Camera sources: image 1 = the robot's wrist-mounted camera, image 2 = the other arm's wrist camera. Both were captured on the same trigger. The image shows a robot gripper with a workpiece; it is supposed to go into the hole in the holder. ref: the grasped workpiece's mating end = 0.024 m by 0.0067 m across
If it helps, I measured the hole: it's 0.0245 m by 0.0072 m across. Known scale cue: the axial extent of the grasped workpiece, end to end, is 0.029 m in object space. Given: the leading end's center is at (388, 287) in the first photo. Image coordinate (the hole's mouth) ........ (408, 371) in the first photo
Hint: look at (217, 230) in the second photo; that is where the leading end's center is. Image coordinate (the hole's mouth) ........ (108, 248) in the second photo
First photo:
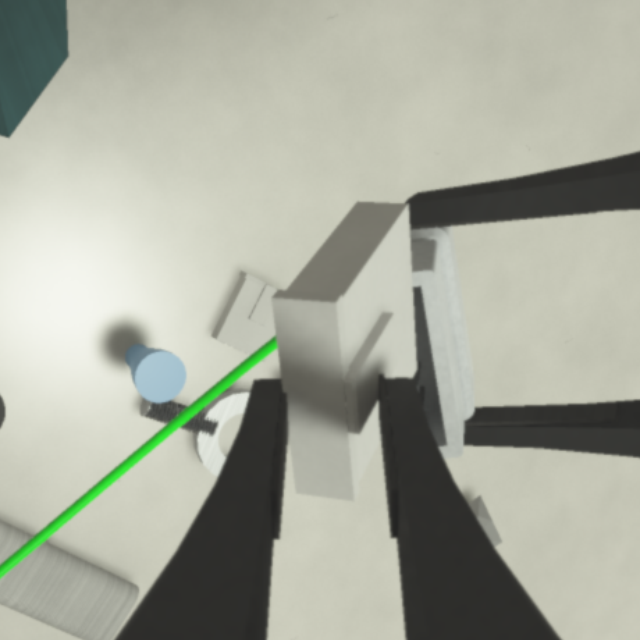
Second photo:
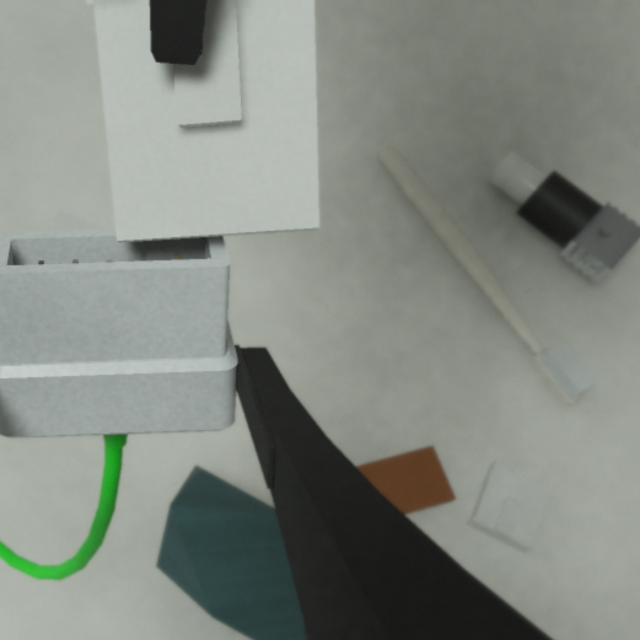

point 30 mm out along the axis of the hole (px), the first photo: (392, 485)
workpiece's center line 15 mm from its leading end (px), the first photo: (354, 341)
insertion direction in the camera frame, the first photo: [0.12, -0.43, 0.89]
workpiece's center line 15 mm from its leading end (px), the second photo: (209, 104)
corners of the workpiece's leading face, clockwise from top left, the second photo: (123, 230), (314, 217), (319, 230), (116, 243)
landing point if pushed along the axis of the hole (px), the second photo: (216, 243)
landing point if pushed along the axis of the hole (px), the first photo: (389, 282)
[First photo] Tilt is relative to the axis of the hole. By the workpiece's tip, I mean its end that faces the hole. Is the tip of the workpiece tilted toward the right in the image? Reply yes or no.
yes
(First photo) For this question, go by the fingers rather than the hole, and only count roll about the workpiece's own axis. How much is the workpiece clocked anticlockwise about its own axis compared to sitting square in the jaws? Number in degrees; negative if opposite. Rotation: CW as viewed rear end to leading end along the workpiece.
5
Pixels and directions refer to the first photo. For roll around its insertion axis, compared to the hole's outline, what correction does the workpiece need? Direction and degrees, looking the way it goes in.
Counterclockwise 7°
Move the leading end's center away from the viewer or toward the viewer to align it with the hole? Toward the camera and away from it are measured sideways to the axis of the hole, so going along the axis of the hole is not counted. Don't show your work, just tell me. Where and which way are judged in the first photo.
away
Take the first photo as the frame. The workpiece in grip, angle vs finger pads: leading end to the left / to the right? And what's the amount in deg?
19 degrees right
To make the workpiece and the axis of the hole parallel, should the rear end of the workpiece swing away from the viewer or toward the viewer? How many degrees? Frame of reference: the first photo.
8 degrees toward
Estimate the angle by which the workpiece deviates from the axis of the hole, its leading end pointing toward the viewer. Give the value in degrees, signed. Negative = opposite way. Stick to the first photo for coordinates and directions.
8
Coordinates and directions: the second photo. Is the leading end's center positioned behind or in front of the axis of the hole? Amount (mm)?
1.3 mm behind
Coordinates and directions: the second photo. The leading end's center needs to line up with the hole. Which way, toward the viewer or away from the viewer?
toward
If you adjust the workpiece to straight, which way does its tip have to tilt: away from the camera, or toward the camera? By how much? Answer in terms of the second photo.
Away from the camera, 12 degrees
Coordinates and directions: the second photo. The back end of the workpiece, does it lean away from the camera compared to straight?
Yes
